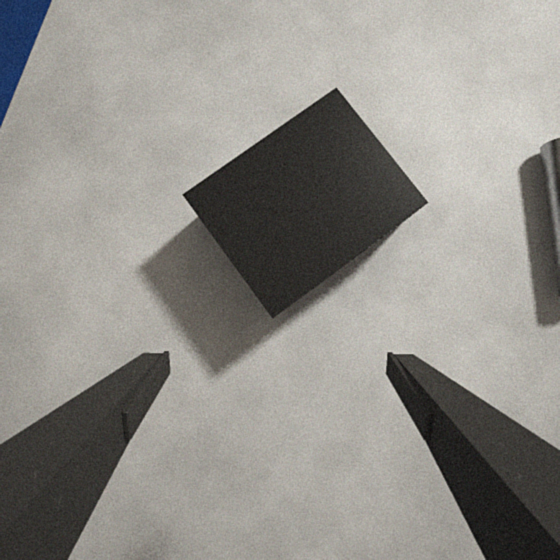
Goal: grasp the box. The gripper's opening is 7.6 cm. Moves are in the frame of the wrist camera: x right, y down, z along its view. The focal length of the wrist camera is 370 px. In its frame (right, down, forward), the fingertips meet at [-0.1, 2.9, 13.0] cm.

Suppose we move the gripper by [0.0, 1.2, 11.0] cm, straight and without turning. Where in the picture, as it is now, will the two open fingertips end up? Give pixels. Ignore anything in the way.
[219, 342] and [336, 343]

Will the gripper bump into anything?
No

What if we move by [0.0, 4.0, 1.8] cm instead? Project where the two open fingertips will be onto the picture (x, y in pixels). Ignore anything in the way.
[183, 452] and [373, 453]

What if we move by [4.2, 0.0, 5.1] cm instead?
[287, 338] and [442, 339]

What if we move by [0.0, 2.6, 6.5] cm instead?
[206, 383] and [350, 383]

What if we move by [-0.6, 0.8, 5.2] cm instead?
[189, 355] and [343, 356]

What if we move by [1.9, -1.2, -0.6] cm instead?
[220, 331] and [446, 332]

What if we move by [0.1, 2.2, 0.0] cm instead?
[172, 423] and [388, 424]

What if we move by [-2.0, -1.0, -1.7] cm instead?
[87, 340] and [335, 341]
